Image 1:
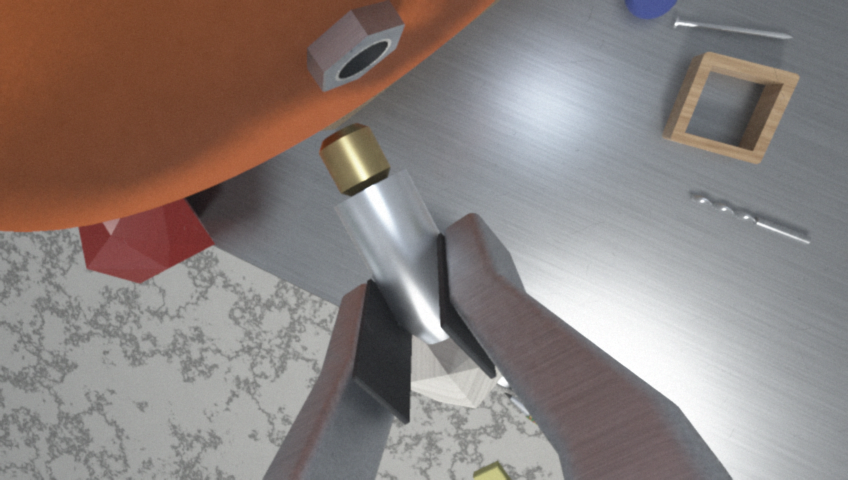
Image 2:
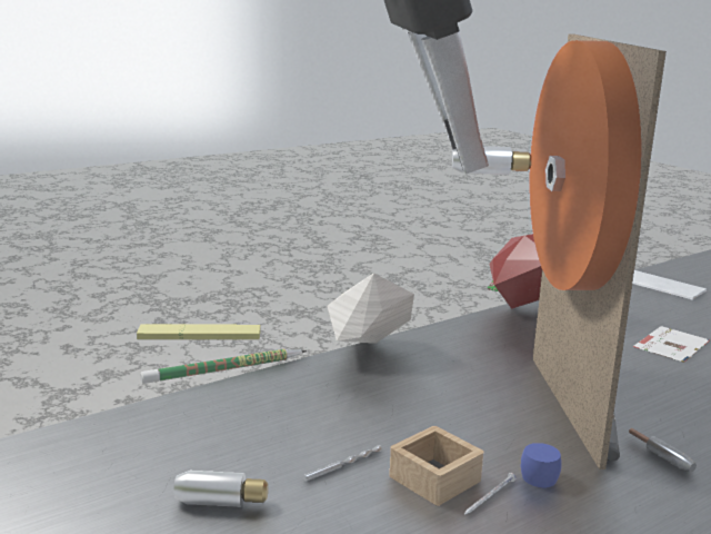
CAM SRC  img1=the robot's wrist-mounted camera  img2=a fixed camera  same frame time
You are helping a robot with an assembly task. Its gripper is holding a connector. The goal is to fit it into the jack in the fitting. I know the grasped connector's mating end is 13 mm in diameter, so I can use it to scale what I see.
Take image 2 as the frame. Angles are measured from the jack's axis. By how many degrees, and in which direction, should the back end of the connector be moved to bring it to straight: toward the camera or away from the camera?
7°, toward the camera
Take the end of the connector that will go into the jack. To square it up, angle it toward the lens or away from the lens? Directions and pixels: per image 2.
Away from the lens
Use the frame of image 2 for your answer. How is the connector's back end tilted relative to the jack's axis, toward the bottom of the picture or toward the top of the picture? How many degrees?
Up, 1 degree
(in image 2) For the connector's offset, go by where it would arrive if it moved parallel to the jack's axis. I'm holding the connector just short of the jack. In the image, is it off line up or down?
up
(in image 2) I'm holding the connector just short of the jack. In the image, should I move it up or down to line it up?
down
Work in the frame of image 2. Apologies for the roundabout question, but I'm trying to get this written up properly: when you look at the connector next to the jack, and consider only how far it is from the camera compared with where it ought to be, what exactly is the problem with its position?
It's too far from the camera
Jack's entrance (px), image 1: (363, 60)
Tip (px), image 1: (340, 132)
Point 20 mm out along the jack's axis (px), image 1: (413, 134)
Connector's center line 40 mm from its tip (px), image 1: (423, 286)
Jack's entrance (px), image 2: (550, 173)
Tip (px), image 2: (530, 161)
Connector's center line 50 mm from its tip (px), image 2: (455, 159)
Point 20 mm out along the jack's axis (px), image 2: (520, 172)
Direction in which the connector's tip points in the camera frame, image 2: [1.00, 0.04, -0.05]
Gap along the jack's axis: 1.05 cm
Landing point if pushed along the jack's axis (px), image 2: (546, 162)
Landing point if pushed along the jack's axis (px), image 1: (313, 93)
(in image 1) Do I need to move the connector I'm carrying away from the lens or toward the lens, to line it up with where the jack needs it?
I need to move it away from the lens.
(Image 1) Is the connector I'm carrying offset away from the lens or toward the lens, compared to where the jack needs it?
It's offset toward the lens.
